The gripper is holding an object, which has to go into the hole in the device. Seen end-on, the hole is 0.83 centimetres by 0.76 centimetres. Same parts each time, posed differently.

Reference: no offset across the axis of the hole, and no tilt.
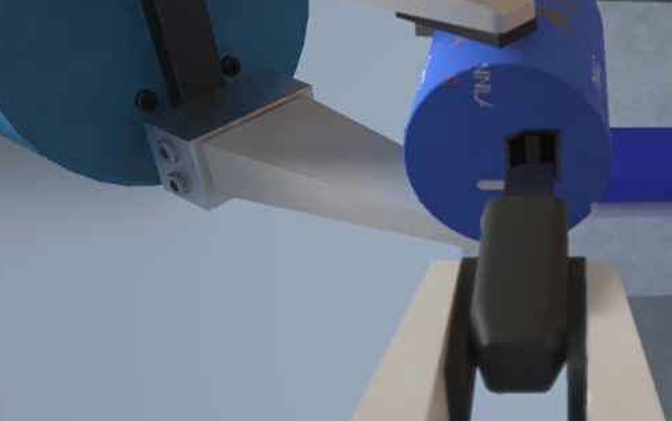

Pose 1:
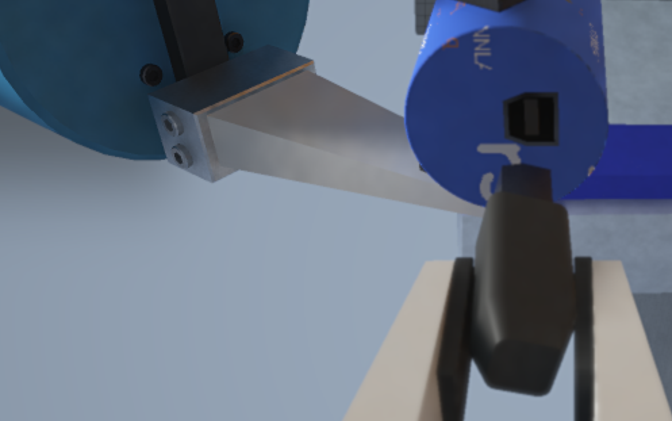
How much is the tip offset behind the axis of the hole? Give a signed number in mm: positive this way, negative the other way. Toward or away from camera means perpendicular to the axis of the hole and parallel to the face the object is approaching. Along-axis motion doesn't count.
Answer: 3.3

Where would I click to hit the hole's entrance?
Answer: (531, 119)

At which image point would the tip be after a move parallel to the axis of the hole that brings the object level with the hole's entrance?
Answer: (524, 137)

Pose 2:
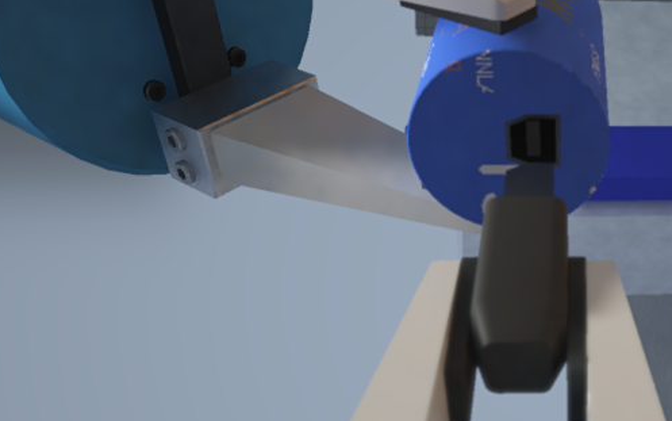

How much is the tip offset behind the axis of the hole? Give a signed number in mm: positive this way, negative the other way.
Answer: -0.1

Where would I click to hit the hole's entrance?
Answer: (533, 141)

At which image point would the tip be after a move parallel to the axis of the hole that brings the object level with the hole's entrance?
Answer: (533, 140)

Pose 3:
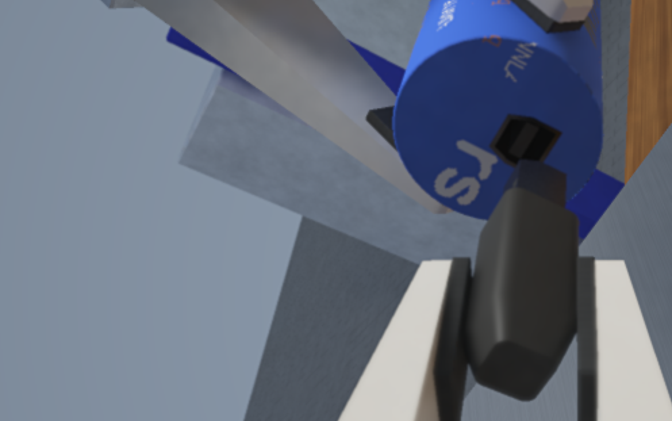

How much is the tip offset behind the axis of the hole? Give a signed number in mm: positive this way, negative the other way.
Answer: 0.6

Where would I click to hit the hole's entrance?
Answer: (523, 142)

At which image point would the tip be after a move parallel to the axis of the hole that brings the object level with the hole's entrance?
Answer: (536, 147)
